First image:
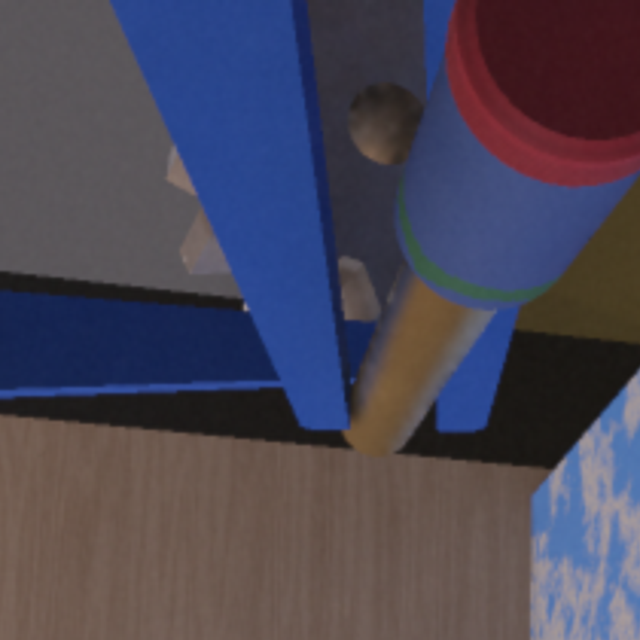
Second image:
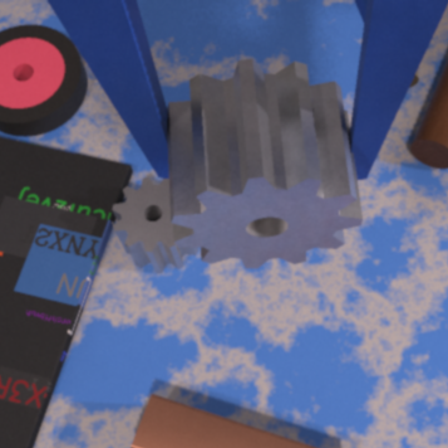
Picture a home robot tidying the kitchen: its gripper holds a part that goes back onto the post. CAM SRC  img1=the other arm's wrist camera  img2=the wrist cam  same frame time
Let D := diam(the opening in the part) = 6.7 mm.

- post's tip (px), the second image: (402, 81)
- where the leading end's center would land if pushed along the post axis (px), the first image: (394, 102)
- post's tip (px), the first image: (377, 420)
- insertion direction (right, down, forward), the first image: [0.11, 0.01, -0.99]
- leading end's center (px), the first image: (388, 123)
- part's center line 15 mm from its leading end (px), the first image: (348, 180)
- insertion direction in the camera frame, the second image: [-0.04, -0.97, 0.24]
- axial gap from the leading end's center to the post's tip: 5.6 mm

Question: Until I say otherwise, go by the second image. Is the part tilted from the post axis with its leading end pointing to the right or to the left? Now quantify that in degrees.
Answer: left, 4°

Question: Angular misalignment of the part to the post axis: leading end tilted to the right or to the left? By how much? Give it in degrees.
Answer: left, 4°
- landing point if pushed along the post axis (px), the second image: (255, 88)

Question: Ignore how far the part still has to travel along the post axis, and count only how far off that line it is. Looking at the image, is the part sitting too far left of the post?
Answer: Yes

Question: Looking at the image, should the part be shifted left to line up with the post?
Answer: No

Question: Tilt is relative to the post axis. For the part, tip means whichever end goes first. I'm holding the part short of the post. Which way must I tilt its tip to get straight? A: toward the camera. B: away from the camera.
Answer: A

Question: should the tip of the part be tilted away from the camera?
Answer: no
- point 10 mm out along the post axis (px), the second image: (406, 135)
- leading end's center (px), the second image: (257, 118)
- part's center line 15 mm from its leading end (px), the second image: (264, 195)
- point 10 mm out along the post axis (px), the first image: (367, 438)
